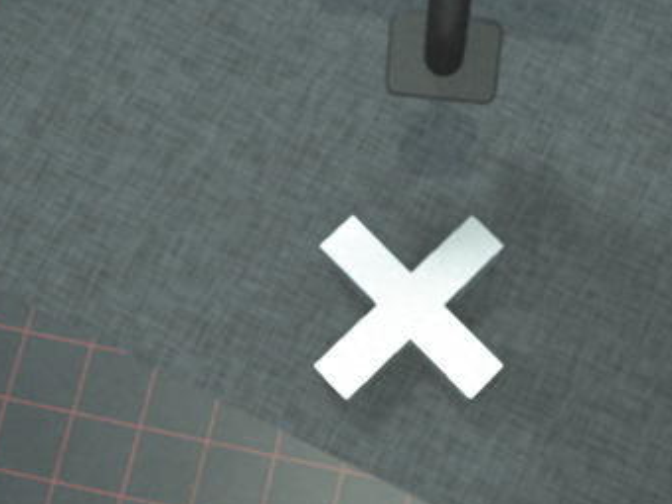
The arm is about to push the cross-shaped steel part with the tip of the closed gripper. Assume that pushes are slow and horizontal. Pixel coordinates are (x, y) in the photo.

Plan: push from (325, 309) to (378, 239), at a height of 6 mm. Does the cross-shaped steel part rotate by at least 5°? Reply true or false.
true
